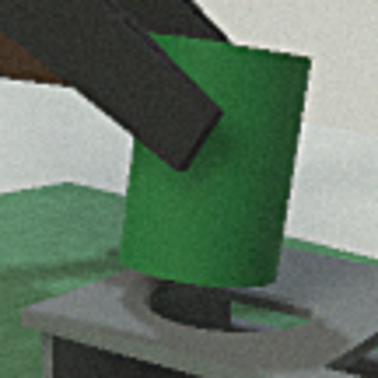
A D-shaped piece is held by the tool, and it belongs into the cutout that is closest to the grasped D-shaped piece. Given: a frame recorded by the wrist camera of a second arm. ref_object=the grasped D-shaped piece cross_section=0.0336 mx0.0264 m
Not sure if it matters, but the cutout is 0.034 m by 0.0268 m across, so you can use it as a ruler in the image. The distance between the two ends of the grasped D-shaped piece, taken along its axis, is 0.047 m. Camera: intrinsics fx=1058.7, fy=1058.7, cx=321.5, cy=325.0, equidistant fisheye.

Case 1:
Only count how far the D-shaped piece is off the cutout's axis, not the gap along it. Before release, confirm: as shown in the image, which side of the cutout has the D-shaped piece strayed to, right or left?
Left
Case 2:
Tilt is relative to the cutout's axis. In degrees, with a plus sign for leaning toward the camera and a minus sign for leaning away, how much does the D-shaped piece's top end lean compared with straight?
-5°
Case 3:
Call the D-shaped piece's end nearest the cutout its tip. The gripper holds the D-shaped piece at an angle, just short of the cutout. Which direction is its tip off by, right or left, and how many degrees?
Left, 5 degrees
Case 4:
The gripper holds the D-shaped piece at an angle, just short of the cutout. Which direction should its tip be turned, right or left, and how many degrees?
Right, 5 degrees
